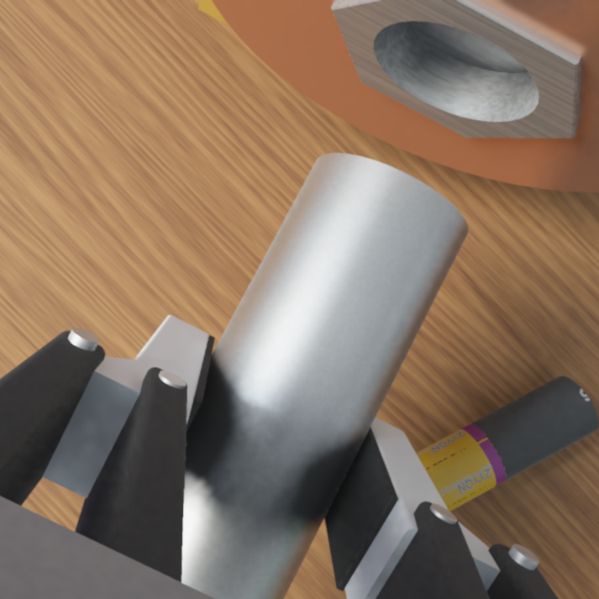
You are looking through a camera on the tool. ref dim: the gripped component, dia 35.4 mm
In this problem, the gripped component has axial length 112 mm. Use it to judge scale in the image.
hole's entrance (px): x=453, y=74
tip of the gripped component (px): x=389, y=199
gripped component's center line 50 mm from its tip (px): x=280, y=408
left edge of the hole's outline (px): x=374, y=41
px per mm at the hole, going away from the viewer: 2.3
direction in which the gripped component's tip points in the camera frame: [0.47, -0.87, 0.13]
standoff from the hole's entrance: 27.7 mm
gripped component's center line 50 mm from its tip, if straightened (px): x=287, y=411
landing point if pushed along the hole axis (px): x=443, y=86
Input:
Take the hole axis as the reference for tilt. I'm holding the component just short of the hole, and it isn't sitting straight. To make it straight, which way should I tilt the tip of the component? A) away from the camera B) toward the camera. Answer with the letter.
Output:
B
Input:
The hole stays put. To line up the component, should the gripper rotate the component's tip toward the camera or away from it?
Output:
Rotate the tip 1.9° toward the camera.
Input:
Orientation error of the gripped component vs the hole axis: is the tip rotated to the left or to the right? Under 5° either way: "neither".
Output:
neither
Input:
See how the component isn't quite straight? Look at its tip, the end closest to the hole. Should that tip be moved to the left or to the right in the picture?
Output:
Left
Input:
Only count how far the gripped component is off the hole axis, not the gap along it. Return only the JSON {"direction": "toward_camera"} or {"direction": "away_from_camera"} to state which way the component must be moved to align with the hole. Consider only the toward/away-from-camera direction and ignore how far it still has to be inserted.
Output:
{"direction": "toward_camera"}
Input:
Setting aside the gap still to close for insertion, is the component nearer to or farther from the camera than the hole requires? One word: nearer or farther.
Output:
farther
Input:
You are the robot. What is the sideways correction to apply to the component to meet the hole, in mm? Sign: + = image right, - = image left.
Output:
+0.7 mm
